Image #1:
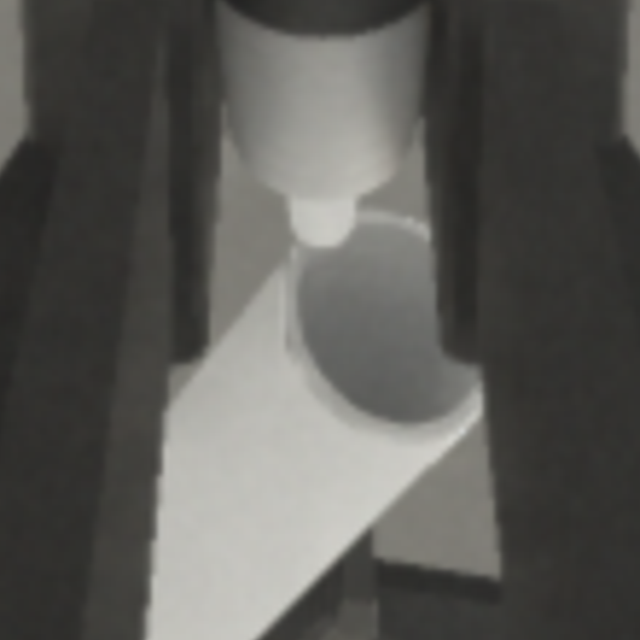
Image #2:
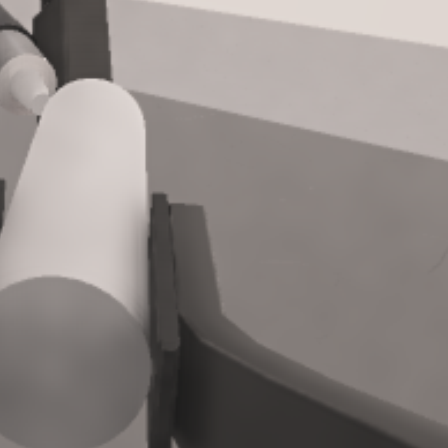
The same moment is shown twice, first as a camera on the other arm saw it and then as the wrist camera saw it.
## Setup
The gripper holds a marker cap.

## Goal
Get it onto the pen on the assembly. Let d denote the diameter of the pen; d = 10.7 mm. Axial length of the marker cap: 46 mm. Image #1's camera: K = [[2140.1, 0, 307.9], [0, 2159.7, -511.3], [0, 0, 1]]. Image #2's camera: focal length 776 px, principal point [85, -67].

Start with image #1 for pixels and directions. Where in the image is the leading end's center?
[392, 320]
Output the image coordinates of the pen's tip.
[321, 219]
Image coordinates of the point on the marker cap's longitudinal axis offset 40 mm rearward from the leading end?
[165, 579]
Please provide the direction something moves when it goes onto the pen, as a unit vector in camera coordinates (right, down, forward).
[0.00, -0.76, -0.65]
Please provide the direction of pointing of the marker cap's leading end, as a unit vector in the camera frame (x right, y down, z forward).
[0.36, -0.68, -0.63]
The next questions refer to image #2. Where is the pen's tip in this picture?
[42, 104]
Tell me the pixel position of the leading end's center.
[92, 128]
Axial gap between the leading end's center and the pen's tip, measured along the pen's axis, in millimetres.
10.5 mm
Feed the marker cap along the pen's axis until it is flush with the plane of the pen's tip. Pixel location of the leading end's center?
[69, 103]
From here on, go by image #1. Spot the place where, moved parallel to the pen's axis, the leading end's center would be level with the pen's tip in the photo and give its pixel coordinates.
[397, 219]
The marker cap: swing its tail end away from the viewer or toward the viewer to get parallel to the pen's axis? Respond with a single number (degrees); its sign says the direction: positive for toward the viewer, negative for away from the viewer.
1
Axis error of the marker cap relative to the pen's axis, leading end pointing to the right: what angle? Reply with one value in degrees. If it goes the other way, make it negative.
21
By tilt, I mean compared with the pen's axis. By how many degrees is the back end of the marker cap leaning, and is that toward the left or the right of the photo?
21°, toward the left.
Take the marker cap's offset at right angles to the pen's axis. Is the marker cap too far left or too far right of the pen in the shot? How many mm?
Right, 4.0 mm
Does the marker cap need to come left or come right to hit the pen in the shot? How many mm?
Left, 4.0 mm
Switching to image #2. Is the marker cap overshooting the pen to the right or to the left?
right
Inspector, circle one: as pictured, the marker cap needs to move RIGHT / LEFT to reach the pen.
Left
